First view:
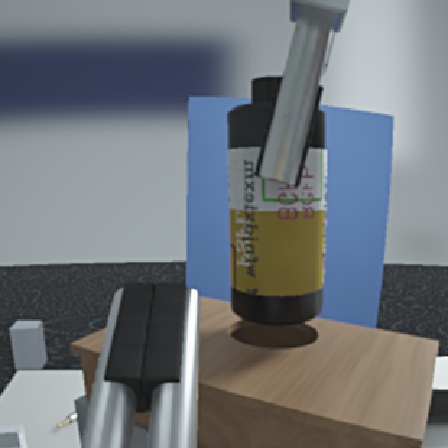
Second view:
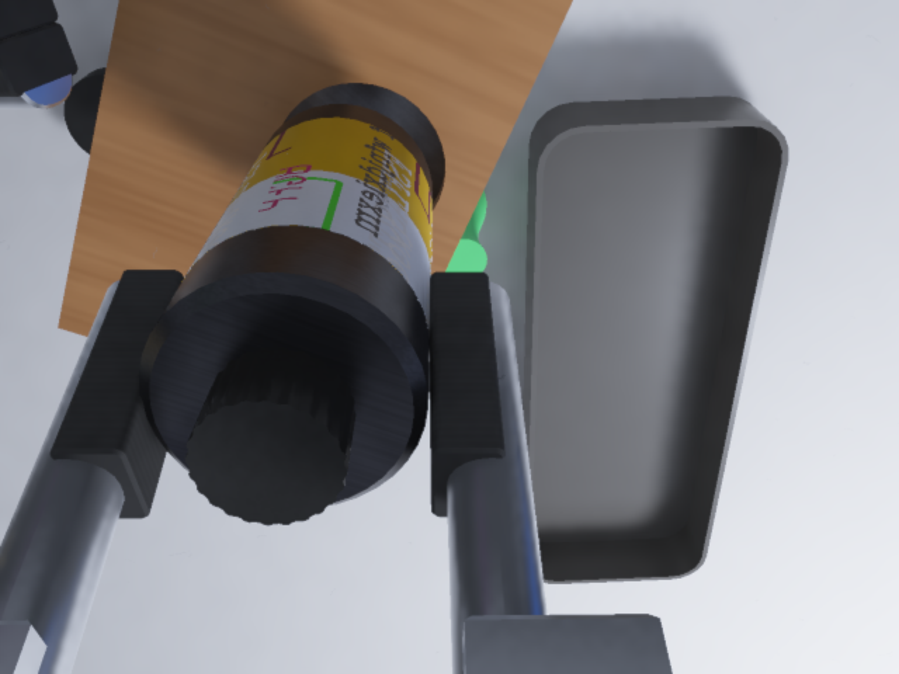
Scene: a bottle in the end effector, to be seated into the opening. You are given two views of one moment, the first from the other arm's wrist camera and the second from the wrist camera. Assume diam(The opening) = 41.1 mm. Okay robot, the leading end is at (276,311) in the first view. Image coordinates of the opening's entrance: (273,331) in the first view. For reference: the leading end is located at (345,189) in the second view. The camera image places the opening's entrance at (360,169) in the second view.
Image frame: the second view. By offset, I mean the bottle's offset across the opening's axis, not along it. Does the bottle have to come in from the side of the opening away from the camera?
Yes
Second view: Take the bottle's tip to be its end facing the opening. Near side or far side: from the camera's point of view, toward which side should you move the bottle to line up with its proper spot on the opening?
Near side
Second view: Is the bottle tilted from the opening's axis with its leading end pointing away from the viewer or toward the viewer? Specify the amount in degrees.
away, 2°
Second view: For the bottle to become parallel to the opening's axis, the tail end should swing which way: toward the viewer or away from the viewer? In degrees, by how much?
away, 2°
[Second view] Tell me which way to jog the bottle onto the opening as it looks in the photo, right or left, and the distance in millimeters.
Right, 2.3 millimeters
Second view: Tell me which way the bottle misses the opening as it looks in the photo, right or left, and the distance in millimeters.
Left, 2.3 millimeters
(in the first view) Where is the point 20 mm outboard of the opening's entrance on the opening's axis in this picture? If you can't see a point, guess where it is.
(276,288)
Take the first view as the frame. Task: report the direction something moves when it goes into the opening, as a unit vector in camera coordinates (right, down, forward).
[-0.03, 0.95, 0.32]
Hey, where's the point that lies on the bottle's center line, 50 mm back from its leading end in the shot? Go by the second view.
(317,288)
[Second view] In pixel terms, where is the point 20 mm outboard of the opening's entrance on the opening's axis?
(353,203)
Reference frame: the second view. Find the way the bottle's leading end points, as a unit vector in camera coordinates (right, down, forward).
[-0.01, -0.51, 0.86]
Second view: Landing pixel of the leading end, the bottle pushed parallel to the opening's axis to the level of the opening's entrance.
(349,172)
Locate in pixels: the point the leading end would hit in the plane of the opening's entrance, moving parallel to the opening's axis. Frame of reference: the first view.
(275,333)
